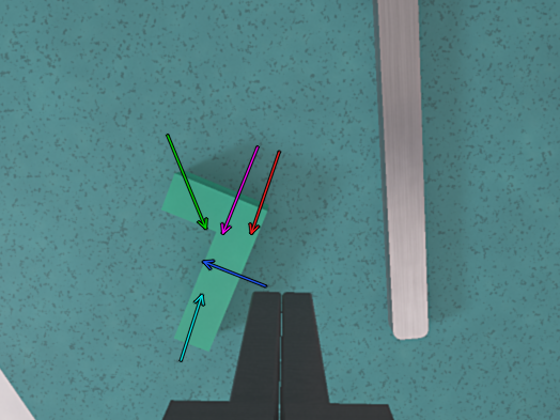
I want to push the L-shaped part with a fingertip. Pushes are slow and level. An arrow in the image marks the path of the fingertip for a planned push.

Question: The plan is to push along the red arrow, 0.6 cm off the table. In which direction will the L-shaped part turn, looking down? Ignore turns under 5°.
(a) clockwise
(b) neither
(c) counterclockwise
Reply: a

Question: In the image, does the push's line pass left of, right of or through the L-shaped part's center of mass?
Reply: Right of it

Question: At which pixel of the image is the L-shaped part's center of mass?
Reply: (216, 252)

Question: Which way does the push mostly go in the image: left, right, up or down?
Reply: down

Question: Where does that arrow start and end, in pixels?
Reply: From (279, 151) to (251, 233)
